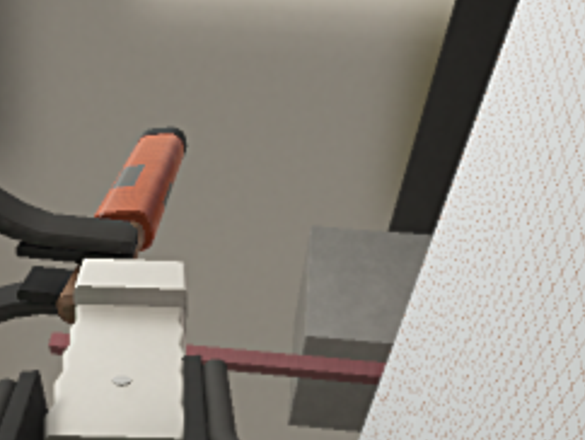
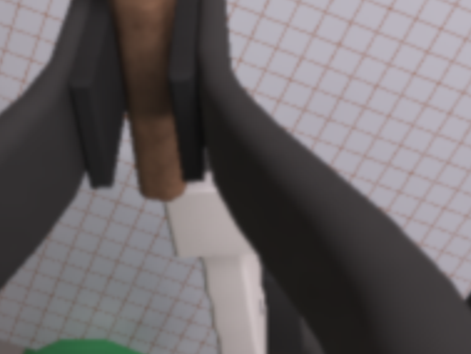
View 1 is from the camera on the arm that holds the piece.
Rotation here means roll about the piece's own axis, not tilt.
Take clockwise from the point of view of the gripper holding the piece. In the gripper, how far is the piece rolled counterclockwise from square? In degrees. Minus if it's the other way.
-8.2
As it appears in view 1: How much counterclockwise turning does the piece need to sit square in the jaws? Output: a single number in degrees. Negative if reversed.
8.2
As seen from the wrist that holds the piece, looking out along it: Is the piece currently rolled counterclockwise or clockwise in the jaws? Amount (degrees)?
8.2 degrees clockwise
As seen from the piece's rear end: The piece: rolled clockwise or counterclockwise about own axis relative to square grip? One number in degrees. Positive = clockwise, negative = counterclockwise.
8.2
